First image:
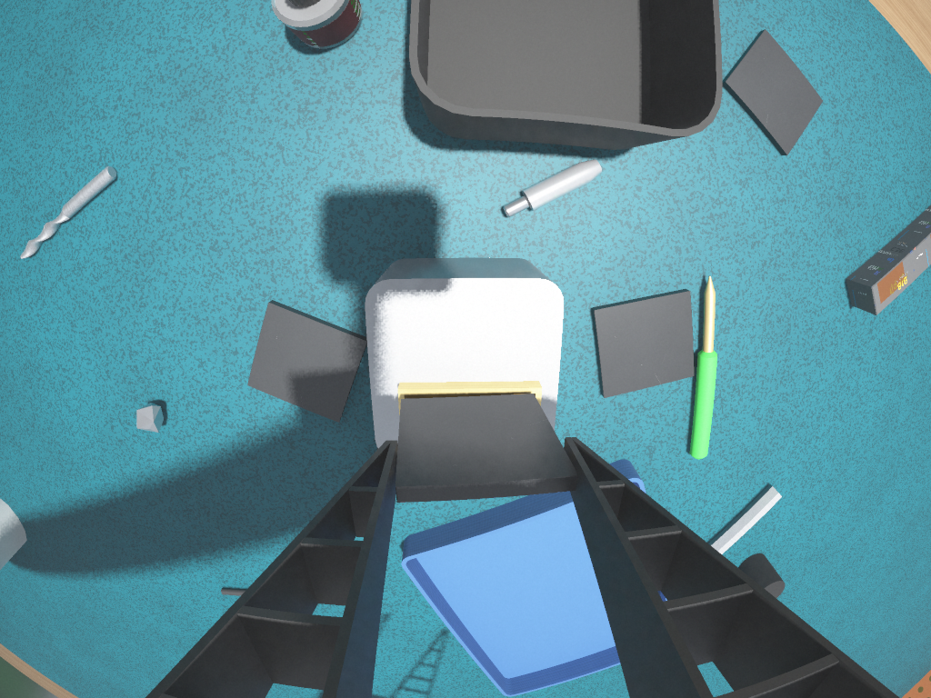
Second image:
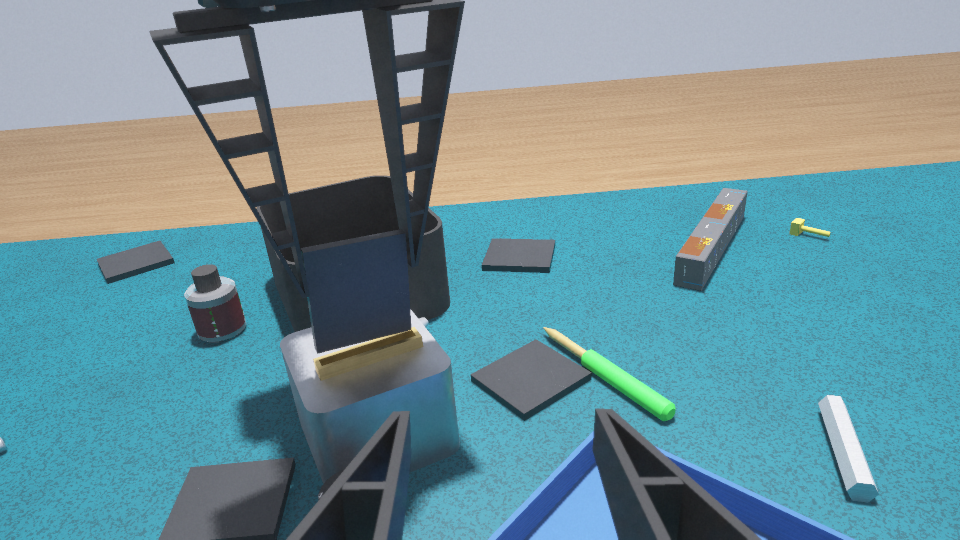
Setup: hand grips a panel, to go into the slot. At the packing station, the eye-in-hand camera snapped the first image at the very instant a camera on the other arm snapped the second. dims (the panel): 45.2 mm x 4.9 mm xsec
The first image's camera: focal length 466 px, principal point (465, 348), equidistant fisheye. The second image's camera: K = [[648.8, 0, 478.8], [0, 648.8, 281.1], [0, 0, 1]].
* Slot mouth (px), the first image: (470, 401)
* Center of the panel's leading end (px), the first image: (468, 402)
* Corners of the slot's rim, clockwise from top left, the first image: (404, 394), (535, 393), (534, 407), (405, 409)
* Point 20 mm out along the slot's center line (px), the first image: (472, 429)
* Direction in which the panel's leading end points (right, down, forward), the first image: [-0.10, -0.32, 0.94]
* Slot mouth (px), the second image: (368, 347)
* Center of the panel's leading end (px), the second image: (364, 339)
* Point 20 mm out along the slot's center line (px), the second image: (361, 311)
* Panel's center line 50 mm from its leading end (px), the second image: (354, 241)
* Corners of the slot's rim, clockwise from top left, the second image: (318, 359), (411, 329), (416, 335), (321, 366)
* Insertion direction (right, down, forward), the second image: [0.07, 0.87, 0.49]
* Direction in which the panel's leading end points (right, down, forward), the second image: [0.00, 0.89, 0.47]
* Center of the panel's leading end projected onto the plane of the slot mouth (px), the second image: (365, 346)
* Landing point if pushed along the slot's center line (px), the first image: (467, 397)
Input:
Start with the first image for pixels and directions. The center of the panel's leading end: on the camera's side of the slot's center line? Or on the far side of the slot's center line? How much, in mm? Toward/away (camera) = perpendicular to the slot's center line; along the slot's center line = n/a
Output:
Camera's side, 1.6 mm
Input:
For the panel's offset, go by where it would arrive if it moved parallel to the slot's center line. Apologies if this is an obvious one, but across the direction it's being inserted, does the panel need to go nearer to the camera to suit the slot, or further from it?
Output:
further
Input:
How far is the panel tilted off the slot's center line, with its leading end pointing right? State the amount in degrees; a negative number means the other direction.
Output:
-3.9
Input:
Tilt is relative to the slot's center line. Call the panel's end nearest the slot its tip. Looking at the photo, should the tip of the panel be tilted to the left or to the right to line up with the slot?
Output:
To the right.
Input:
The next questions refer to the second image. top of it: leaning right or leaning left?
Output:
right
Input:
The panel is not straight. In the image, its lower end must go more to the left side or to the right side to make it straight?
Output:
right
